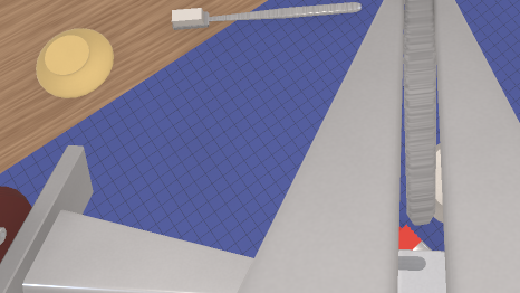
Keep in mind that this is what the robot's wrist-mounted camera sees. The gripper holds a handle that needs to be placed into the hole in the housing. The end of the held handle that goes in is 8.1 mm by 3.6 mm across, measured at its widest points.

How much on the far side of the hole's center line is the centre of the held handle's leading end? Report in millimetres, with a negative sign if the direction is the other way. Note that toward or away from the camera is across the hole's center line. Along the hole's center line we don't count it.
4.6

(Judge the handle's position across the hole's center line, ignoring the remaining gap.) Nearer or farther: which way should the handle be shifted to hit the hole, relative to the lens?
Nearer

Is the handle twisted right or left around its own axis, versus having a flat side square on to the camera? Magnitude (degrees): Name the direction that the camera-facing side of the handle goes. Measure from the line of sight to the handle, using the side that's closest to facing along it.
9.5° right

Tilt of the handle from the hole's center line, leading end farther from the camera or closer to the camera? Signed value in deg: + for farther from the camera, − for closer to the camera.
-0.9

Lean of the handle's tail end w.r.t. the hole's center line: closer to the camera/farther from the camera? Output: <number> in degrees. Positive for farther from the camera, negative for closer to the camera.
0.9

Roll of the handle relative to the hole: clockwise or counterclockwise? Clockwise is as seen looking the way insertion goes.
Counterclockwise

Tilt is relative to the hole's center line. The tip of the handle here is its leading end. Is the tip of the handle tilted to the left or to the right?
The tip is tilted to the right.

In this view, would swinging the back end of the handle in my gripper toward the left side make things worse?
Yes

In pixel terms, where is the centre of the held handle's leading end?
(421, 221)

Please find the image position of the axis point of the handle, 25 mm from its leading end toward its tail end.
(420, 155)

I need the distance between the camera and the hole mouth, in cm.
21.8 cm

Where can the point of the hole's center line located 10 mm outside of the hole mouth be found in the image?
(411, 239)

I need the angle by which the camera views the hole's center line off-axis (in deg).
37.5

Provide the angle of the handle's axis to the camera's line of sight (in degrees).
41.4

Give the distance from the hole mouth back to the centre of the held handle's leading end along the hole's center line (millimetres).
12.1

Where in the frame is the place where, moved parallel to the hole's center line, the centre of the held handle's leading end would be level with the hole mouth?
(419, 250)
